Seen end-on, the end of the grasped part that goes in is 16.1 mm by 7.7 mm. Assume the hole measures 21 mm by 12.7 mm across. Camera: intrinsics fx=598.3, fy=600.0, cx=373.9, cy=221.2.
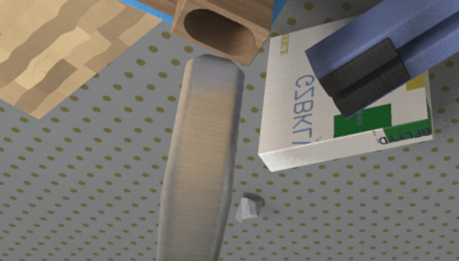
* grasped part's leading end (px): (217, 62)
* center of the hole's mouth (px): (220, 33)
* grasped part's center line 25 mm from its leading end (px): (207, 129)
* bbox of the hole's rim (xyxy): [183, 8, 255, 56]
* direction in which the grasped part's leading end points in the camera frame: [-0.04, -0.83, 0.55]
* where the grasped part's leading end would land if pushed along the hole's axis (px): (222, 34)

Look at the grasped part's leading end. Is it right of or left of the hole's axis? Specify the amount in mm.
0.5 mm right

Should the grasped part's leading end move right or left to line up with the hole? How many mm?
0.5 mm left

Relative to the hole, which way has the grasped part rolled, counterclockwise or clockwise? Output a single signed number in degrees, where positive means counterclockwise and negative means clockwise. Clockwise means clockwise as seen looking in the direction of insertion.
14

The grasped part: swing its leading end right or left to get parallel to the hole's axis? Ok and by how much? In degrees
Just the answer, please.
1° right

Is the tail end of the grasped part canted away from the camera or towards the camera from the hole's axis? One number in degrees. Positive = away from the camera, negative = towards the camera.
-2

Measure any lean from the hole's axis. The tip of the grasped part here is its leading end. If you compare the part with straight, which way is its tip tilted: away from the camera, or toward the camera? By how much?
Away from the camera, 2 degrees
